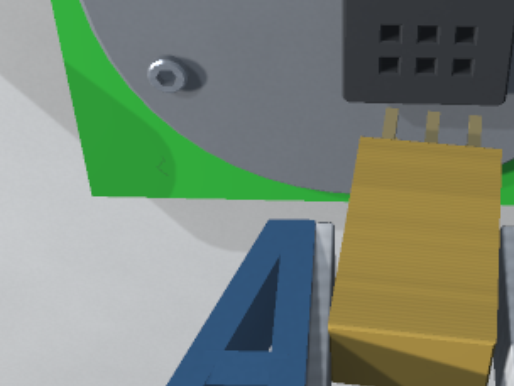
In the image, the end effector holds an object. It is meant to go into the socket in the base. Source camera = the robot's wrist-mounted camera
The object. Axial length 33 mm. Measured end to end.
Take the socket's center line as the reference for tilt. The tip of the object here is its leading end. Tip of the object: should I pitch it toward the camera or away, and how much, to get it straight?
Away, 9°

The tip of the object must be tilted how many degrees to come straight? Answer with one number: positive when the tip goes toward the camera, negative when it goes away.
-9°

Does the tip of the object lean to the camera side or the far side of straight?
It leans to the camera side, by 9°.

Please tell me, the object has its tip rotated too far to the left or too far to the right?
Too far to the right.

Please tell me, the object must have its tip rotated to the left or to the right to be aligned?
To the left.

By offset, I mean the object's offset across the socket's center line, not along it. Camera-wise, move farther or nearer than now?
Nearer

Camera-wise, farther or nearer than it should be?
Farther
